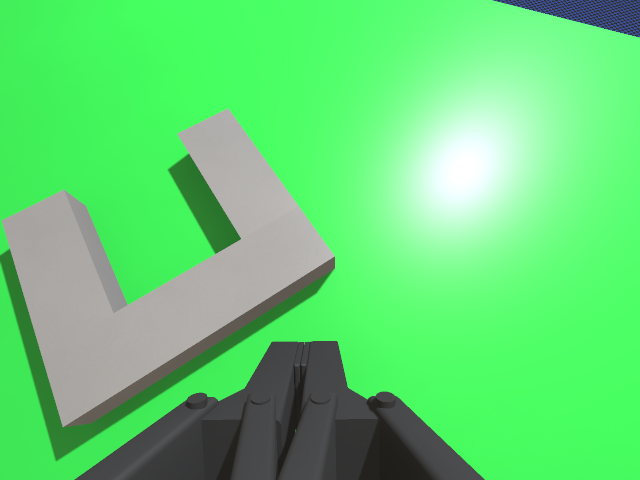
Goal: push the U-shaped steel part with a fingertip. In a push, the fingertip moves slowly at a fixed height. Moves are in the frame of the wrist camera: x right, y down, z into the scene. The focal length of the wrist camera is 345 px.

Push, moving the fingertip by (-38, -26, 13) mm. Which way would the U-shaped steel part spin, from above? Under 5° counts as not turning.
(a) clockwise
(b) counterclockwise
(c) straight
c

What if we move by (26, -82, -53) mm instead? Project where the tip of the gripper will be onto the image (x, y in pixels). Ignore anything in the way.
(423, 64)
